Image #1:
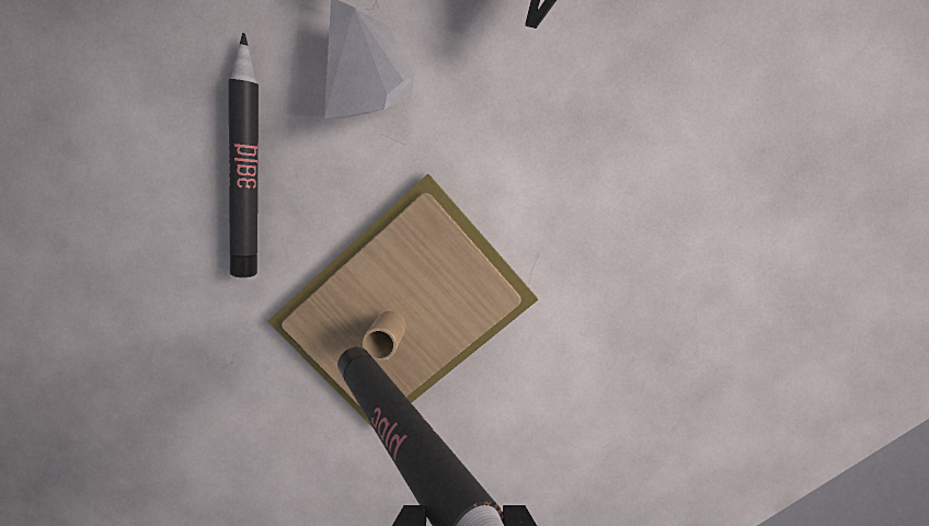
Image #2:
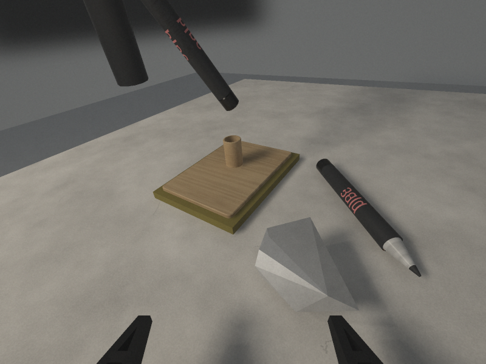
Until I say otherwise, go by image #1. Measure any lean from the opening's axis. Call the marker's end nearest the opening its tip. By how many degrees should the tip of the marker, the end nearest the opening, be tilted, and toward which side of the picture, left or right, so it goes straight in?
31° to the right
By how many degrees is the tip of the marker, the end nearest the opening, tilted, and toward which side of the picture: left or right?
31° to the left
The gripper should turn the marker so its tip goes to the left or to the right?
So the tip goes to the right.
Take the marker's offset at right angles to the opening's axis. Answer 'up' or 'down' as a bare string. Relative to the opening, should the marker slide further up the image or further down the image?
down
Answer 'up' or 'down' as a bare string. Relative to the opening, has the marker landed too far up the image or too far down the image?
up
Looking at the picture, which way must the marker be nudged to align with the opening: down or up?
Down
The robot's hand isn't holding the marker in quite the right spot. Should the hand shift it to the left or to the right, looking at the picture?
It should shift it to the right.
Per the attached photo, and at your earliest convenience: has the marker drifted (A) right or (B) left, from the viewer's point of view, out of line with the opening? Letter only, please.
B
